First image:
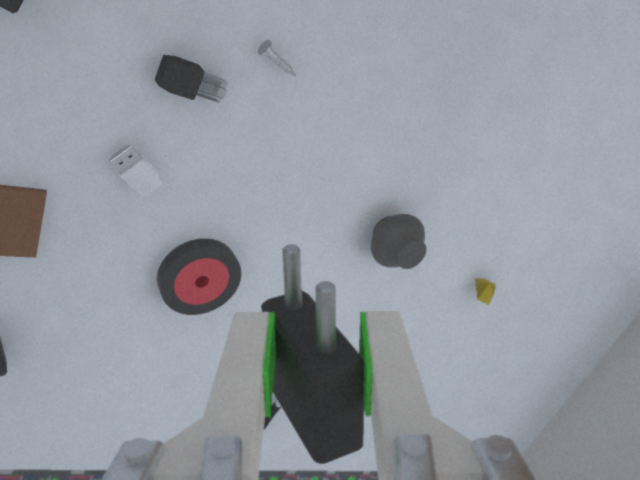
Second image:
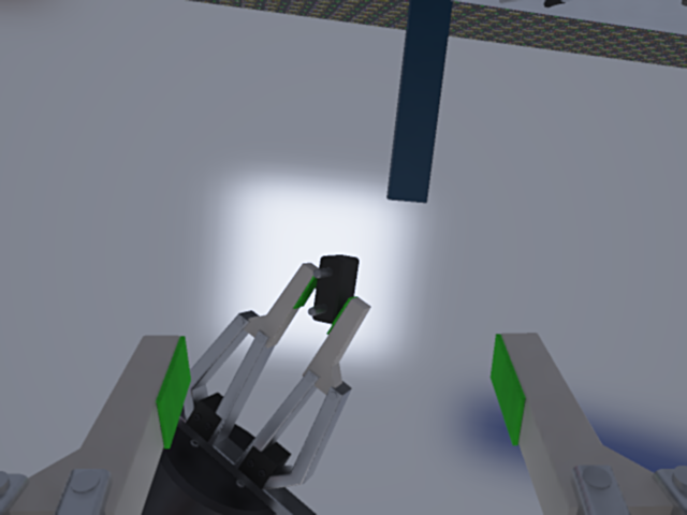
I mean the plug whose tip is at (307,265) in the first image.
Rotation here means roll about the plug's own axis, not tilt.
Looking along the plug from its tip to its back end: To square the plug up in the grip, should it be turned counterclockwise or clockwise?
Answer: clockwise
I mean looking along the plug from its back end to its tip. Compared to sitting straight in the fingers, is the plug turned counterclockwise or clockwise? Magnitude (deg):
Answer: 25° clockwise
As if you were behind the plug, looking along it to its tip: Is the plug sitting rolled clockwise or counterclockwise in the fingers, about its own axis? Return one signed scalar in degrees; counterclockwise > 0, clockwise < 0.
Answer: -25
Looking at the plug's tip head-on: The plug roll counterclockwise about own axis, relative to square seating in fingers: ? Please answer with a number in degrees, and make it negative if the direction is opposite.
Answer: 25
